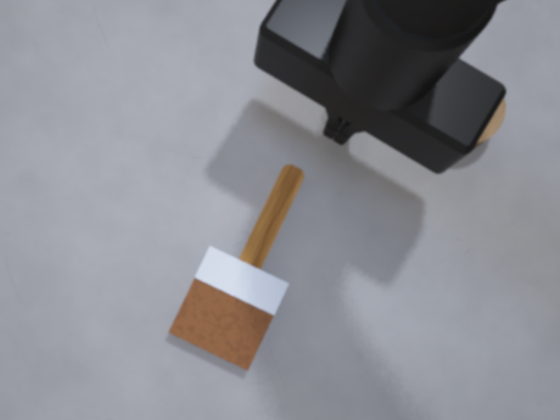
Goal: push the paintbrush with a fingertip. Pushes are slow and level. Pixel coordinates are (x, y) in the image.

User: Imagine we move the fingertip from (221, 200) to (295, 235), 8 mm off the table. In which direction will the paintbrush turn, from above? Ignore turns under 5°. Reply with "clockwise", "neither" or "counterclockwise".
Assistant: clockwise
